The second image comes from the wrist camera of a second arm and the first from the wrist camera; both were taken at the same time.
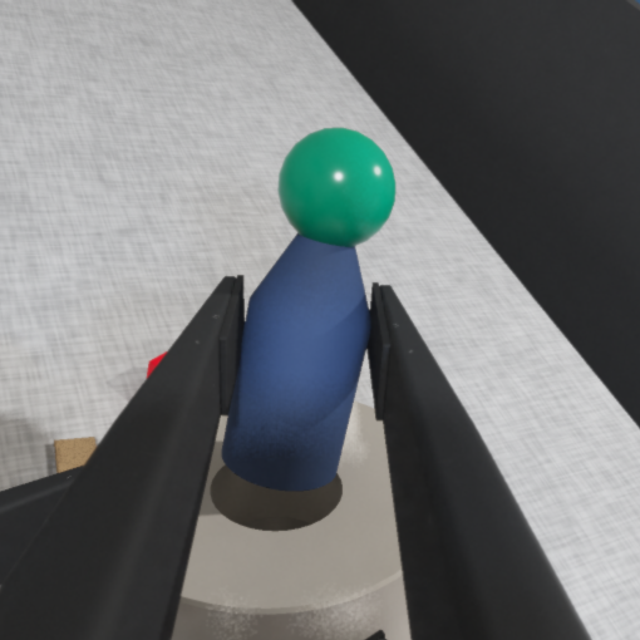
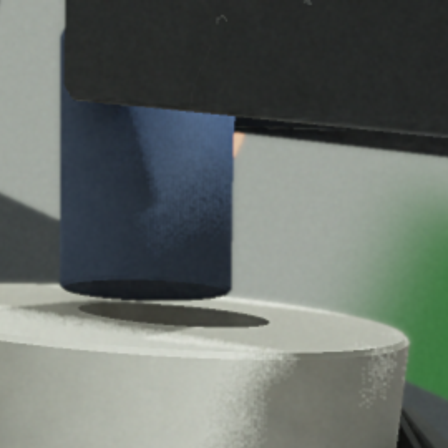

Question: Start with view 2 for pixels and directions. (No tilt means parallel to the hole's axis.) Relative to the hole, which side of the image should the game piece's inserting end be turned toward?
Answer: Left
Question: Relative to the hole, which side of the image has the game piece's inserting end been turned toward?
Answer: Right
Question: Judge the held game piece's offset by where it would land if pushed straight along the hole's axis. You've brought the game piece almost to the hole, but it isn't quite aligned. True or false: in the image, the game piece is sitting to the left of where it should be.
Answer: True
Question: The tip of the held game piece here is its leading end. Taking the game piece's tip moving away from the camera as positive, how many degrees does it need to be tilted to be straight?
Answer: 12°
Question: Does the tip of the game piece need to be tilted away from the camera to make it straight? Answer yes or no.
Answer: yes
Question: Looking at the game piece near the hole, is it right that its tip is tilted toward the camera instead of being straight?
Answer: Yes
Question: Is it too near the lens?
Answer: No
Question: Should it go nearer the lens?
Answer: Yes
